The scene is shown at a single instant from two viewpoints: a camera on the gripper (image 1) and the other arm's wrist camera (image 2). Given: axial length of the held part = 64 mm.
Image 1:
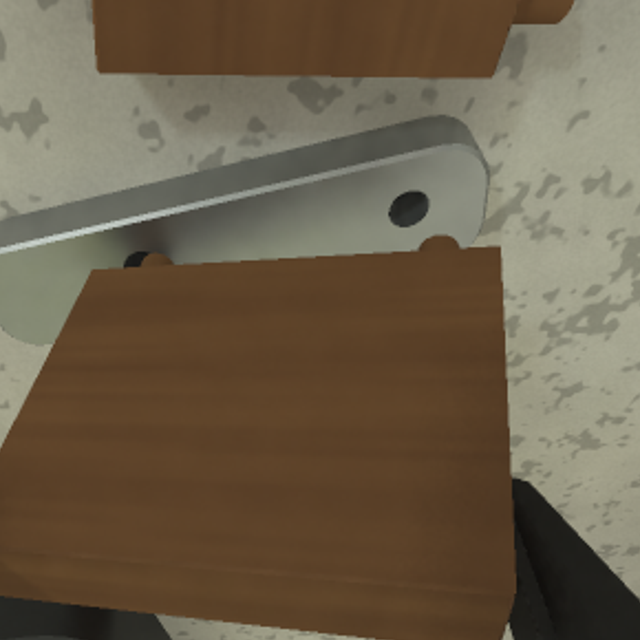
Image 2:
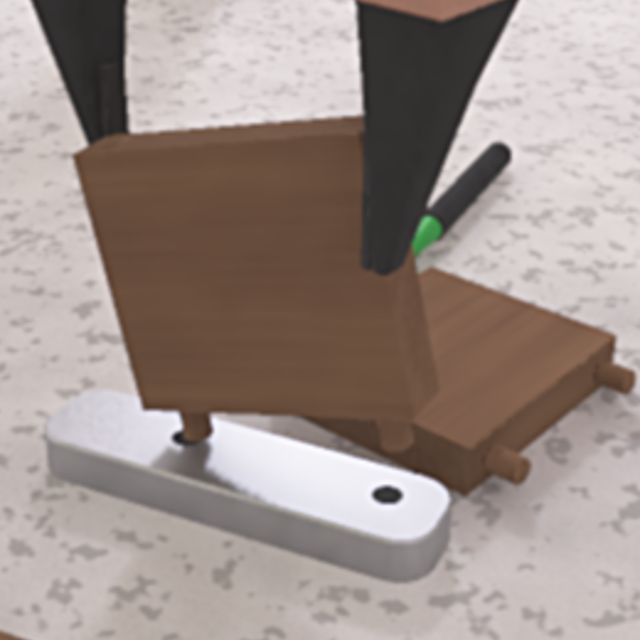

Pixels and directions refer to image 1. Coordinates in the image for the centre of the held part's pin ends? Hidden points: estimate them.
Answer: (290, 259)
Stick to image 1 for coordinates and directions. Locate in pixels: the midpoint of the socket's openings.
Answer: (270, 239)
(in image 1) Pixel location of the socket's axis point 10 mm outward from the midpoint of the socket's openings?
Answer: (276, 274)
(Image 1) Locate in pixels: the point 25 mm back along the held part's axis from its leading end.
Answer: (264, 361)
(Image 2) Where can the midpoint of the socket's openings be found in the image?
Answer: (284, 465)
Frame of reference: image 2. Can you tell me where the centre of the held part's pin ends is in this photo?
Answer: (295, 441)
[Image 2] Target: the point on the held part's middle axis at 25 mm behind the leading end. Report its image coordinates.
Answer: (269, 328)
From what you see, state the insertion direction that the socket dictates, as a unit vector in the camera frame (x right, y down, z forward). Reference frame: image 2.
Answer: [-0.02, 0.87, 0.49]
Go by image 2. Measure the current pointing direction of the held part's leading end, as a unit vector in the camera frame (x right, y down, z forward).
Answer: [0.18, 0.91, 0.36]
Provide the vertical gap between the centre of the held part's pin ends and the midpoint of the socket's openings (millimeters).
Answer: 6.8
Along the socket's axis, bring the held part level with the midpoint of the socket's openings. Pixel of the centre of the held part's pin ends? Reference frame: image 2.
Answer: (295, 468)
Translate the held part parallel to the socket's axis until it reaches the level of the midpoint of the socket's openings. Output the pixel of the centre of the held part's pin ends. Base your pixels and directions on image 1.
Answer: (285, 235)
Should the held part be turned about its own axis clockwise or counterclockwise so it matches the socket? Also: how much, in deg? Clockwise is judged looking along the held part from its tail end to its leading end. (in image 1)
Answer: 0.5° counterclockwise
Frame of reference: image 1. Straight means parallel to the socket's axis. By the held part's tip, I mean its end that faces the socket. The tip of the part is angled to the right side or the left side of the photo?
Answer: It is angled to the right side.
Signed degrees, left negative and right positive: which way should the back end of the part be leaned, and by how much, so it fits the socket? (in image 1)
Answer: +14.1°
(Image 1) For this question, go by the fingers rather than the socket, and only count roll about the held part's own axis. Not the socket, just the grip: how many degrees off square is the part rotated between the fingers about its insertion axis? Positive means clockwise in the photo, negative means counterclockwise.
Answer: -14.2°
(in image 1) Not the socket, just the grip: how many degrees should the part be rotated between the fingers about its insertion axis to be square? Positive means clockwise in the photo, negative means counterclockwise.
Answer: 14.2°
